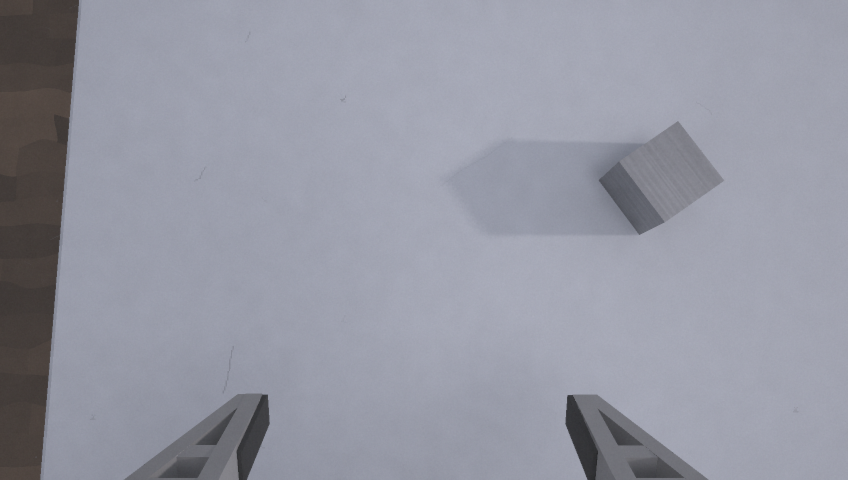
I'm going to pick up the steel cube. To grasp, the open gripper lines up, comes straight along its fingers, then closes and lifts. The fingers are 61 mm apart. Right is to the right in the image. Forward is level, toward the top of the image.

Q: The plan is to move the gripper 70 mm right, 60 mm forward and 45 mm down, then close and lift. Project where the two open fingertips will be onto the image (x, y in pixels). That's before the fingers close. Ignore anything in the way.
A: (554, 180) and (764, 181)

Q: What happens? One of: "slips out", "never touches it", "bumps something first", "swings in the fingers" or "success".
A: success

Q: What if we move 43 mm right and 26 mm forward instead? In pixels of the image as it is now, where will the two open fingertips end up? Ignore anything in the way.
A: (476, 280) and (762, 281)

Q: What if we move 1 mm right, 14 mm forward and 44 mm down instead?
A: (312, 341) and (533, 342)
